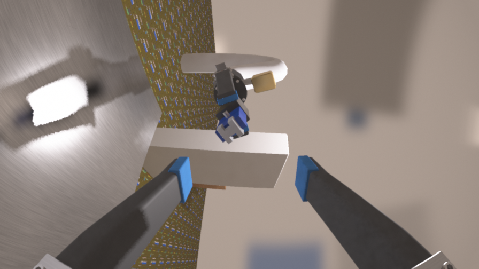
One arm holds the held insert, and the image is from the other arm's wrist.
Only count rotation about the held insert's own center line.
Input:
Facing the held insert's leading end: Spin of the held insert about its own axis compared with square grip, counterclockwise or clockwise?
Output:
Counterclockwise

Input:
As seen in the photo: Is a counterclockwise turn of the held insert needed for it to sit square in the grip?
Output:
No

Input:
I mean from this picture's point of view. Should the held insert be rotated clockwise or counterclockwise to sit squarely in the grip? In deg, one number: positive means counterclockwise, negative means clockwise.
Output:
-18.3
